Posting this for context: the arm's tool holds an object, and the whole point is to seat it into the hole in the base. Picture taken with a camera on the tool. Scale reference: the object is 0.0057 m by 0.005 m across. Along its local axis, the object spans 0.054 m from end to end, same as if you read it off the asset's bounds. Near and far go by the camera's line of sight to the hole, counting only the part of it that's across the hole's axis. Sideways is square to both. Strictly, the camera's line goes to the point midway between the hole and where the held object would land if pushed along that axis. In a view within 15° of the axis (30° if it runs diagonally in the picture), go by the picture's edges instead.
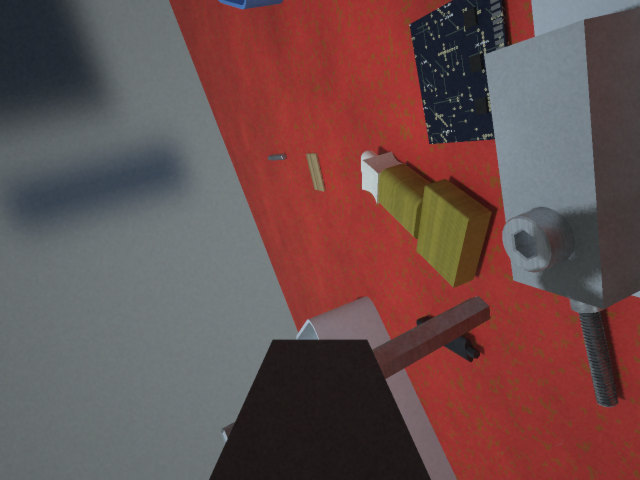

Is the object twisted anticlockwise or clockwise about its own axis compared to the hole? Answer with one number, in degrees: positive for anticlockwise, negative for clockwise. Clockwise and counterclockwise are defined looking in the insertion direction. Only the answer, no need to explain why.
-3
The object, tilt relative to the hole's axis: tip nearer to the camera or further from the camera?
further
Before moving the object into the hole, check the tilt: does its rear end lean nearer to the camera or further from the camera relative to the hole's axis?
nearer
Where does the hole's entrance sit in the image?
(523, 245)
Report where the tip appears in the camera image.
(480, 307)
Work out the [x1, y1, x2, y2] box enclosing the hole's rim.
[512, 231, 535, 258]
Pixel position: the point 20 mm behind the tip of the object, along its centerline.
(405, 349)
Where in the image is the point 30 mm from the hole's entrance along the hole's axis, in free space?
(407, 293)
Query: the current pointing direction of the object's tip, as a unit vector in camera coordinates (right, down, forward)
[0.85, -0.30, 0.43]
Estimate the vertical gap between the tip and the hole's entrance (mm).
16.0 mm
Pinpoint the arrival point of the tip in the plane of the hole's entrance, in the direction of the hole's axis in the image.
(539, 281)
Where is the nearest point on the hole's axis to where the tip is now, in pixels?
(464, 269)
